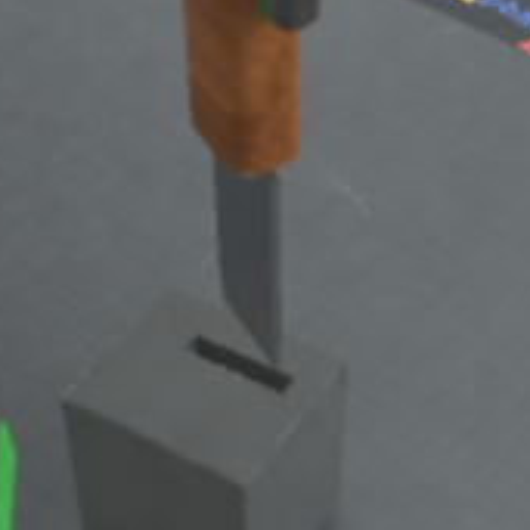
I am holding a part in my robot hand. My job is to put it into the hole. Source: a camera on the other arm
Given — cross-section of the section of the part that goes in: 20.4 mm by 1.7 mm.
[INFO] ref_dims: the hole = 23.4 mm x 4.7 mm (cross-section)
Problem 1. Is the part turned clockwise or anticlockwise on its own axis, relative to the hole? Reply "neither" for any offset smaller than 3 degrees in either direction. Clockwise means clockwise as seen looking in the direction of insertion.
Clockwise
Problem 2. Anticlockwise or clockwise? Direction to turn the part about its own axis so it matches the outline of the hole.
Anticlockwise
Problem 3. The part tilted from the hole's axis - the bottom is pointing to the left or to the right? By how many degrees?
Right, 1.0 degrees
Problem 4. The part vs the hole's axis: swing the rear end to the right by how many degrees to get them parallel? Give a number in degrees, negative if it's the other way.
+1.0
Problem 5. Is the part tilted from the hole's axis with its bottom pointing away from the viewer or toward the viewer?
Away
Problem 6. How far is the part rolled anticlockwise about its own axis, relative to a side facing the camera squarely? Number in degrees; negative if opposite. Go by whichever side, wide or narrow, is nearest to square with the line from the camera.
+26.6
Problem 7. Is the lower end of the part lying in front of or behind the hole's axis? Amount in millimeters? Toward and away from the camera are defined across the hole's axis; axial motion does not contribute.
In front, 12.0 mm
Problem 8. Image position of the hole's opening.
(237, 362)
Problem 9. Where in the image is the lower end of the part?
(250, 332)
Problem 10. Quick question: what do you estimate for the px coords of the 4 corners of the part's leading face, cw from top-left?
(223, 299), (227, 297), (279, 368), (275, 370)
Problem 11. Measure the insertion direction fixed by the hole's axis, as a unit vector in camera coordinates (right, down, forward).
[0.01, 0.65, 0.76]
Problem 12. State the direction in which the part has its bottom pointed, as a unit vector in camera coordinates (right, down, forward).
[0.02, 0.61, 0.79]
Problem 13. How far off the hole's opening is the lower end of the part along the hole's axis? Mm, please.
20.1 mm
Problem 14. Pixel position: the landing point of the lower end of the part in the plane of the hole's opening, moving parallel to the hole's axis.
(251, 406)
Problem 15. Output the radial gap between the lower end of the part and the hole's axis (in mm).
12.3 mm
